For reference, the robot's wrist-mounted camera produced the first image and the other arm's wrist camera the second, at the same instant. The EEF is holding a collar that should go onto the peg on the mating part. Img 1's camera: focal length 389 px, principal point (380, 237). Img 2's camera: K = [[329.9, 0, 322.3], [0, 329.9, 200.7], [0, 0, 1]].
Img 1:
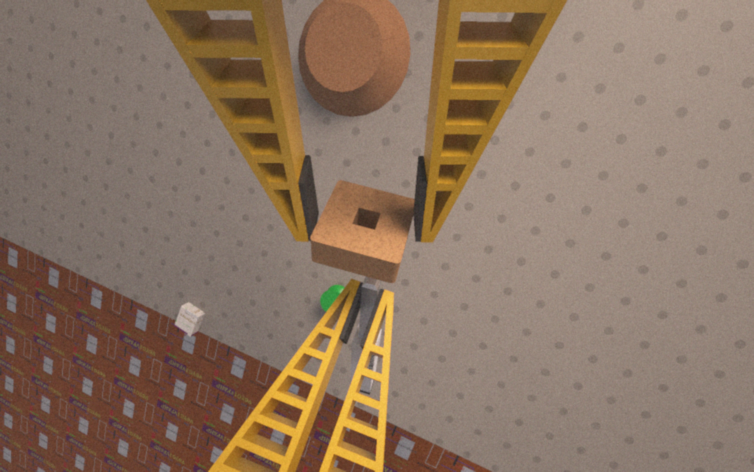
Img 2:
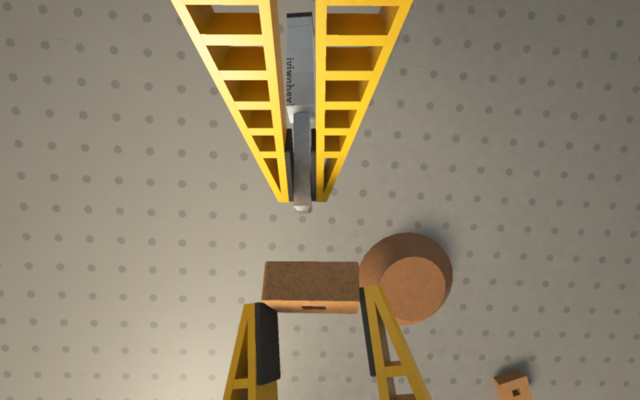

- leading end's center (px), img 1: (364, 240)
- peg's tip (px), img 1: (371, 280)
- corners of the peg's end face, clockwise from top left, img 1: (368, 275), (377, 278), (375, 285), (366, 282)
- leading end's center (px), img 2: (315, 272)
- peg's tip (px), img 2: (303, 212)
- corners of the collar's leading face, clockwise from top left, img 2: (264, 261), (358, 261), (356, 281), (281, 281)
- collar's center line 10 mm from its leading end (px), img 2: (314, 297)
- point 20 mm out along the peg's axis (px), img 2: (303, 256)
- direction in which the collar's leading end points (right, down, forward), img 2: [0.02, -0.90, 0.43]
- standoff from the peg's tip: 27.3 mm
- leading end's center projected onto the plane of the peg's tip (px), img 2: (313, 211)
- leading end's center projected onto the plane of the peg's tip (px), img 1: (361, 279)
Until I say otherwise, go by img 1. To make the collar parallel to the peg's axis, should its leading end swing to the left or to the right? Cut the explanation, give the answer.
right
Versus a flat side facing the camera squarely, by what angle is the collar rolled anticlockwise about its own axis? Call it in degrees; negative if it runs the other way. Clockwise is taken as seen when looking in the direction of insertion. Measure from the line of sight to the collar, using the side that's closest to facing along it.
-10.4
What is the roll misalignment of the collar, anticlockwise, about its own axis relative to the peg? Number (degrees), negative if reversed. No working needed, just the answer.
1.4
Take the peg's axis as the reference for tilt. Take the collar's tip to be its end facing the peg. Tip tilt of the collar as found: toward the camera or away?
As found, the tip is tilted 4.0° away from the camera.
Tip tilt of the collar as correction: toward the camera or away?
As correction, the tip should be tilted 4.0° toward the camera.
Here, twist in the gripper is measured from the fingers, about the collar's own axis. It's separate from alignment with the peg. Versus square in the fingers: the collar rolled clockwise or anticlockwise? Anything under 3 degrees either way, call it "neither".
clockwise
